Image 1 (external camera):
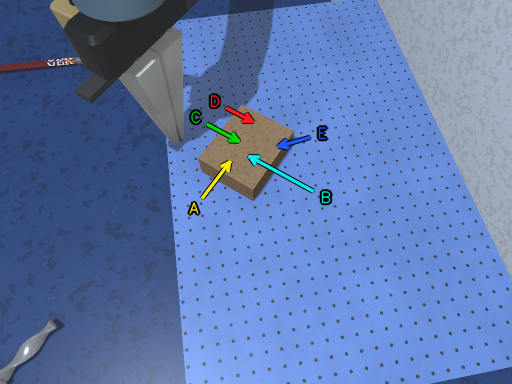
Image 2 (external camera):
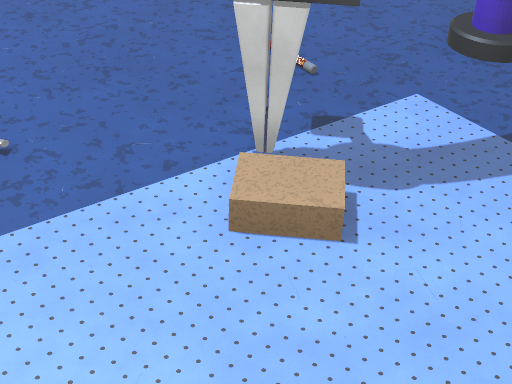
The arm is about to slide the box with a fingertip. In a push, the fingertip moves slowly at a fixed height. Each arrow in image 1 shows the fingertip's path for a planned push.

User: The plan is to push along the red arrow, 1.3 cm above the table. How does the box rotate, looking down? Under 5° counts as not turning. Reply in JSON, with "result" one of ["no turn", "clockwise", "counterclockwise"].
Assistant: {"result": "clockwise"}
